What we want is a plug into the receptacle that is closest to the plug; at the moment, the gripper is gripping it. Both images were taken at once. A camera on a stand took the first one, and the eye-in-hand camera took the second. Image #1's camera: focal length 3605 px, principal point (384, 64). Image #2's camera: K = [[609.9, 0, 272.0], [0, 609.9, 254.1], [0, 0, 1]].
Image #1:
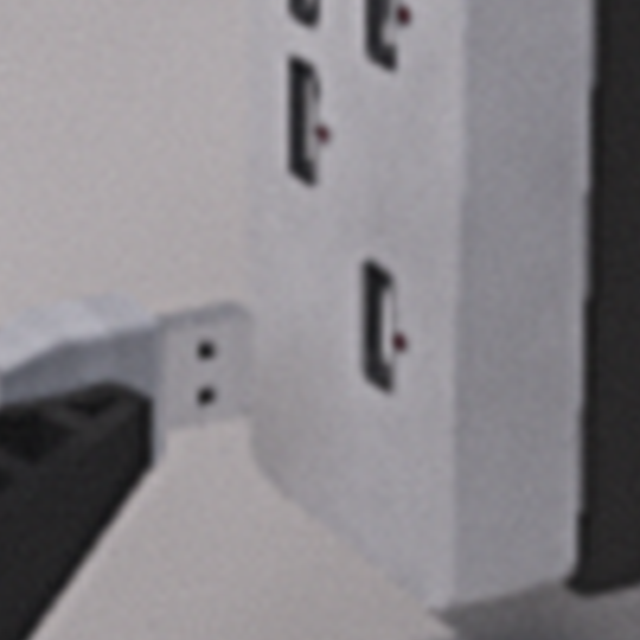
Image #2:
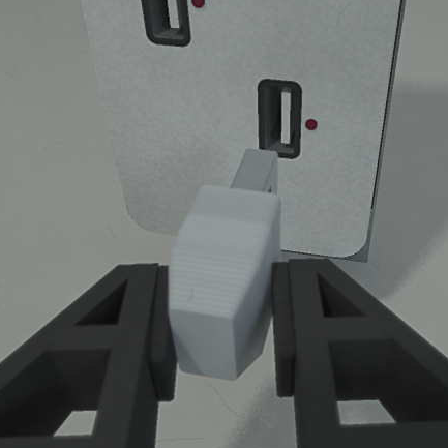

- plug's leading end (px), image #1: (244, 356)
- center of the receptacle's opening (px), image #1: (378, 326)
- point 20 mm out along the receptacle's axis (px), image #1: (218, 359)
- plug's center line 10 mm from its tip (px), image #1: (161, 373)
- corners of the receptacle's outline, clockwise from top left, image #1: (367, 266), (390, 281), (388, 386), (366, 370)
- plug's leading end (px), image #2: (262, 183)
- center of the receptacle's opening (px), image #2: (279, 120)
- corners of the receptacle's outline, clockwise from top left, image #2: (264, 84), (295, 87), (293, 154), (265, 150)
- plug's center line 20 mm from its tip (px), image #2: (227, 281)
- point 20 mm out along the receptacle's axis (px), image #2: (253, 194)
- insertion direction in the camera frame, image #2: [0.19, -0.68, 0.70]
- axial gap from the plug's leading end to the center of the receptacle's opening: 17.2 mm
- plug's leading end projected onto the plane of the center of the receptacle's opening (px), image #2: (283, 120)
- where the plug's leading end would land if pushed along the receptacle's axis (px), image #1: (381, 327)

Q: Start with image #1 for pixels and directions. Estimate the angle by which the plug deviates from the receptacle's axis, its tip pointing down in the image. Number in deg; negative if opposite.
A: 0

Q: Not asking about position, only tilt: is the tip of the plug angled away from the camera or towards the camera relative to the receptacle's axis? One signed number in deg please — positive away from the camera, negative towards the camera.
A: -1

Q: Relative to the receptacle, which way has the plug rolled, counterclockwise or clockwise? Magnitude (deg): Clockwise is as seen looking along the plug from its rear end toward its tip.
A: 0°

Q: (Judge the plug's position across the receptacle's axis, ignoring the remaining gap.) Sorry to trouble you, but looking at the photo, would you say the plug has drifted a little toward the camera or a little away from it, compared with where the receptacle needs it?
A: toward

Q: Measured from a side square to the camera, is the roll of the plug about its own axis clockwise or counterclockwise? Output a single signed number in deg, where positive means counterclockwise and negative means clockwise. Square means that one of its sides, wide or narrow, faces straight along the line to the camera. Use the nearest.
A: -25
